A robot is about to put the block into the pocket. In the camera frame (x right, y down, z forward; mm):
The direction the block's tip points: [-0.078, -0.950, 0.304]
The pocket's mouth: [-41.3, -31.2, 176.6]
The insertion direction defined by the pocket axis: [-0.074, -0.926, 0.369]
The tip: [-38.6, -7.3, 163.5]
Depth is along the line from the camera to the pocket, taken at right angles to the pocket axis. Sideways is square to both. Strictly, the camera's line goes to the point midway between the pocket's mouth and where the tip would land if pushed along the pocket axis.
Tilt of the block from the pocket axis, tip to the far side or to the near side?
Near side
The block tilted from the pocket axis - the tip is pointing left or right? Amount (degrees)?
Left, 1°
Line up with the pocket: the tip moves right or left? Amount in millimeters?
Right, 0.1 mm
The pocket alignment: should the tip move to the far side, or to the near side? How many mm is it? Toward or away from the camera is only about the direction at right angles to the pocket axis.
Far side, 3.4 mm
